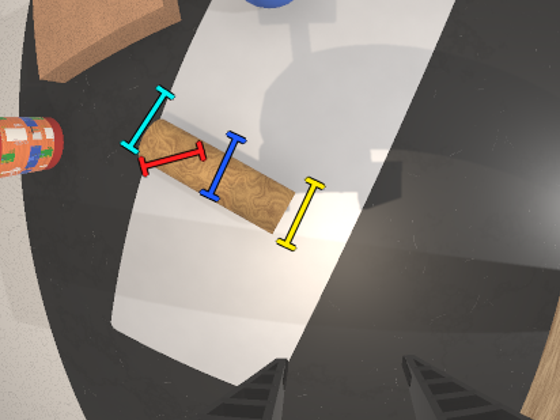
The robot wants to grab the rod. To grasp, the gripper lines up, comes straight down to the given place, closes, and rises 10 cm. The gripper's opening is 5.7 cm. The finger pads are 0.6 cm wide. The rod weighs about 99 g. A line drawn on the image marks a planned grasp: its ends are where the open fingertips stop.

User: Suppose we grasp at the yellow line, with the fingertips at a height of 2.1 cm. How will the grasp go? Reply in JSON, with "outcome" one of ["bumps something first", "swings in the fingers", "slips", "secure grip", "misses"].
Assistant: {"outcome": "misses"}
